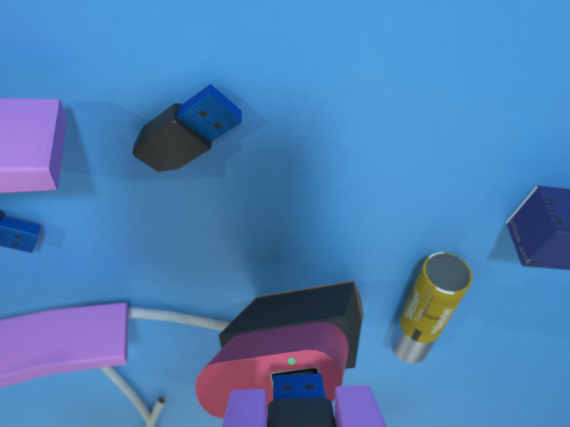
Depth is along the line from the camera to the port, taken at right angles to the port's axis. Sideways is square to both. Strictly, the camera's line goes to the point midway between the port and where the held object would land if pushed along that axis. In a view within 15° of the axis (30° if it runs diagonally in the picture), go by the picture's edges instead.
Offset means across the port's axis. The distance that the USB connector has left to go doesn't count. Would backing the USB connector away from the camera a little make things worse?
No
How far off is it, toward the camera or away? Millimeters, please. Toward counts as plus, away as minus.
+4.5 mm
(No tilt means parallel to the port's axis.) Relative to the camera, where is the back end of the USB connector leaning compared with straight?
Away from the camera
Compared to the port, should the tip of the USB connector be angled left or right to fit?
Right.
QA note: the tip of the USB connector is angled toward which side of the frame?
Left
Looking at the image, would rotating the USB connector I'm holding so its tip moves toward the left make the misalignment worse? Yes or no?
Yes
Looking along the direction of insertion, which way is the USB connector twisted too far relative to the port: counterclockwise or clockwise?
clockwise
